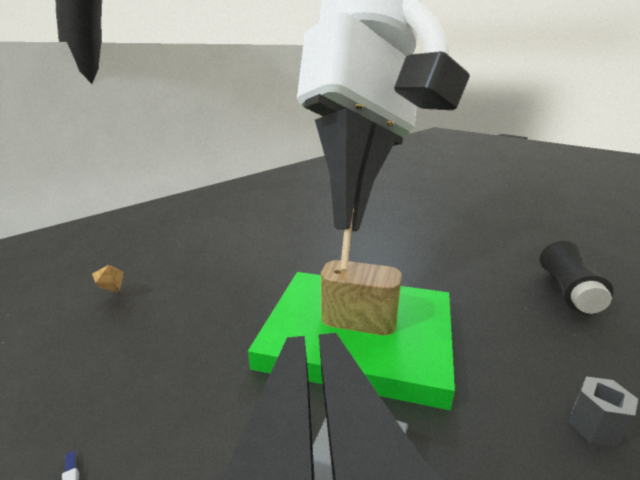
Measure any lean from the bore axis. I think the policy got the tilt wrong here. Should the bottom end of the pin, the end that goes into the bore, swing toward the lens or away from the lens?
away
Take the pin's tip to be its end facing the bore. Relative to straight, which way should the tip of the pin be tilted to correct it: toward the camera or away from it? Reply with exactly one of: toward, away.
away
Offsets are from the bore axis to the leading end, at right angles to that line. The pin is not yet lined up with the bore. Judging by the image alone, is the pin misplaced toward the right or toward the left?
Toward the right
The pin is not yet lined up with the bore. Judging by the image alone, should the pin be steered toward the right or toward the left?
Toward the left
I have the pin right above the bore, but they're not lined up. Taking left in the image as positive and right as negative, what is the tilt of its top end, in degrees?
-5°
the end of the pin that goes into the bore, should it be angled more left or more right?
right
